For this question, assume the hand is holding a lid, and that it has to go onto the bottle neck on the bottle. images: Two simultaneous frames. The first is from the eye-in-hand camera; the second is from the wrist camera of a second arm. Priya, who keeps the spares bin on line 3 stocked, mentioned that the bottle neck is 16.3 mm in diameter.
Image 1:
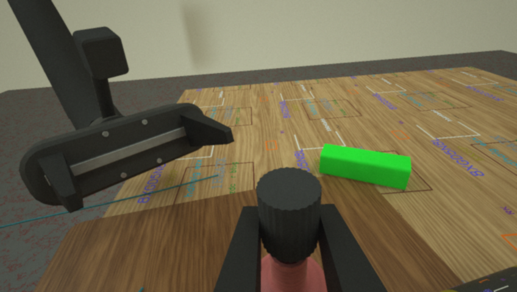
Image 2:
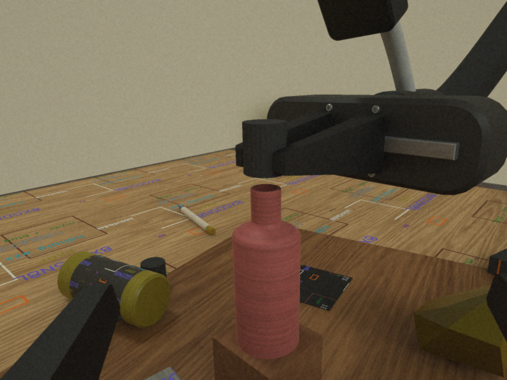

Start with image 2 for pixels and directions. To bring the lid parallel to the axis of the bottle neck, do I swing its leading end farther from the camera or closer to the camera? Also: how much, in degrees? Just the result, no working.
Closer, 0.4°
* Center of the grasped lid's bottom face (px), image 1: (289, 236)
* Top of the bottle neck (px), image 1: (288, 249)
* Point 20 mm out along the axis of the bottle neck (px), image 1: (287, 216)
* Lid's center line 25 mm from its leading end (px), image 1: (288, 189)
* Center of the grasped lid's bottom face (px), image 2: (264, 172)
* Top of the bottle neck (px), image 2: (265, 187)
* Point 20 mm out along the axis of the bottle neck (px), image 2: (265, 150)
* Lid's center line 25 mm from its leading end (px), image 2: (264, 124)
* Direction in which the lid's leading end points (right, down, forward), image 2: [0.02, 0.96, 0.29]
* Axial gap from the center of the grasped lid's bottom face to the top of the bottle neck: 8.1 mm
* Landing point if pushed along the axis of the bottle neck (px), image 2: (265, 187)
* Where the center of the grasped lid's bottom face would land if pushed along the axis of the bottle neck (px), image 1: (289, 249)
